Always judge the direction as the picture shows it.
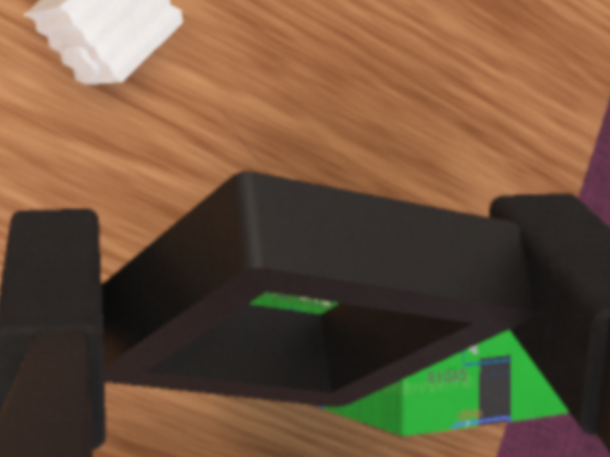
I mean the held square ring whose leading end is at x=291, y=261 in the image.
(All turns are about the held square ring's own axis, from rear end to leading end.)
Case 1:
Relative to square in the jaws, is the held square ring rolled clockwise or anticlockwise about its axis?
Clockwise
